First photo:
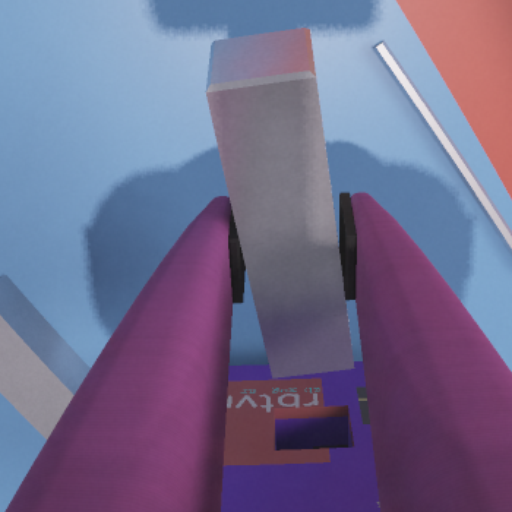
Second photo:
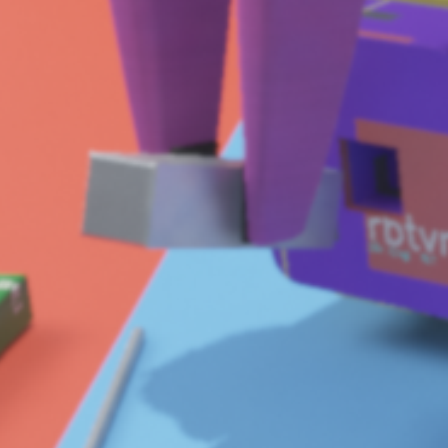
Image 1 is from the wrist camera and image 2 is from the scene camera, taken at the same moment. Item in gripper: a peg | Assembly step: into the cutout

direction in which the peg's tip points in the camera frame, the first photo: [0.12, 0.79, 0.61]
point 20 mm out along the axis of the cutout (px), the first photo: [311, 349]
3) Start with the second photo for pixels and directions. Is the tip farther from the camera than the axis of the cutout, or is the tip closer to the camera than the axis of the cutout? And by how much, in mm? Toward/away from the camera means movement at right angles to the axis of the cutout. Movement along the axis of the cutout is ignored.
0 mm
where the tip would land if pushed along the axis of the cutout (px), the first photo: [313, 430]
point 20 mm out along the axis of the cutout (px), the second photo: [313, 207]
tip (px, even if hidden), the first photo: [311, 345]
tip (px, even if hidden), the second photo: [308, 204]
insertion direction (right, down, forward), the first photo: [0.02, 0.96, 0.29]
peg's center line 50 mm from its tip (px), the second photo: [172, 201]
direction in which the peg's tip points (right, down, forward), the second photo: [0.50, -0.05, 0.86]
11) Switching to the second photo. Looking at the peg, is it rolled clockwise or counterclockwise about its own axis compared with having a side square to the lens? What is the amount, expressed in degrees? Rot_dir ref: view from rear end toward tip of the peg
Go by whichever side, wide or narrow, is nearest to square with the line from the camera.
clockwise, 7 deg
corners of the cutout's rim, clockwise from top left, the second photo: [337, 136], [397, 147], [404, 221], [344, 209]
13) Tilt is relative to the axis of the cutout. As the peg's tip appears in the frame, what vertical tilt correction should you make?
Tip tilted up
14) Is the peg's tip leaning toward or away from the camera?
It's leaning away from the camera.
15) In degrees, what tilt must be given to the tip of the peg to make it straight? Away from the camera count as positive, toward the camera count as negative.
-16°
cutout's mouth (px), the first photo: [312, 427]
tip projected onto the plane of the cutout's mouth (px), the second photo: [370, 173]
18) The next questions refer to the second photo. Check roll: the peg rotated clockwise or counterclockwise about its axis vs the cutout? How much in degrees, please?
clockwise, 1 deg
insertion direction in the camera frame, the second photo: [0.61, -0.37, 0.70]
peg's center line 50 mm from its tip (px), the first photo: [276, 150]
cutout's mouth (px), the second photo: [371, 178]
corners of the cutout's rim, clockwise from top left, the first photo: [274, 408], [348, 405], [354, 447], [274, 450]
